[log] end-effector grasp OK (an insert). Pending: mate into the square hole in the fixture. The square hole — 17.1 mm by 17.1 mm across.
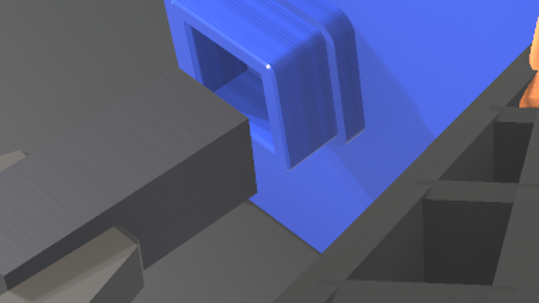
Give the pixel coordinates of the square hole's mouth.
(229, 88)
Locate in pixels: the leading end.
(217, 130)
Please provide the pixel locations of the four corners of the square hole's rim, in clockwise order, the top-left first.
(186, 25), (258, 75), (271, 149), (202, 99)
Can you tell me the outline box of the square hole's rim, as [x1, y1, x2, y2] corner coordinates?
[186, 25, 271, 149]
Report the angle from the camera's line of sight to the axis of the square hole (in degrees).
67
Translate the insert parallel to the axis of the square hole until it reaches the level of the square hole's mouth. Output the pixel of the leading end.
(251, 106)
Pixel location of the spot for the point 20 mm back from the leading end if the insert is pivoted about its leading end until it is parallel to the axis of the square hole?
(112, 202)
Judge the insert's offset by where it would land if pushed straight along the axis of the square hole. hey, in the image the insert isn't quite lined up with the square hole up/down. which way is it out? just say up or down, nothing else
down
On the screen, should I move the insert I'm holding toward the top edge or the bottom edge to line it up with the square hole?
top
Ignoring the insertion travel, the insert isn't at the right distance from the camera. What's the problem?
It's too close to the camera.
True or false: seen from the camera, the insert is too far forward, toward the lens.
True
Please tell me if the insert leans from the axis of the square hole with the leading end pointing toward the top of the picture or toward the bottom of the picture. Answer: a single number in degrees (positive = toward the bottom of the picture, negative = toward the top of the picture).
+2
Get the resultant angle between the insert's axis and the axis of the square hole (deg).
3
